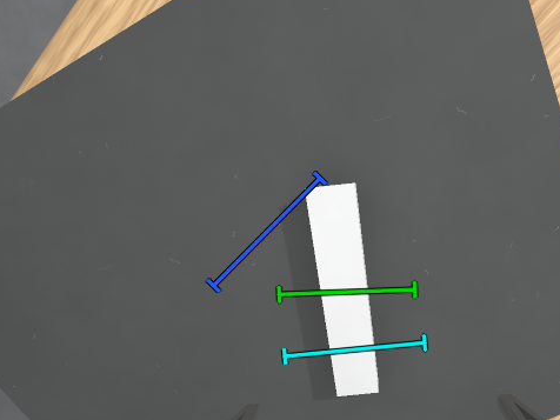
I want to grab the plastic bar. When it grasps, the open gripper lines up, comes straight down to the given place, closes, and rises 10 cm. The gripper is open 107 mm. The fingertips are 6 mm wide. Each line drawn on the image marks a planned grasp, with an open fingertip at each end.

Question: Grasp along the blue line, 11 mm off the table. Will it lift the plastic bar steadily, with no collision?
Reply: No.
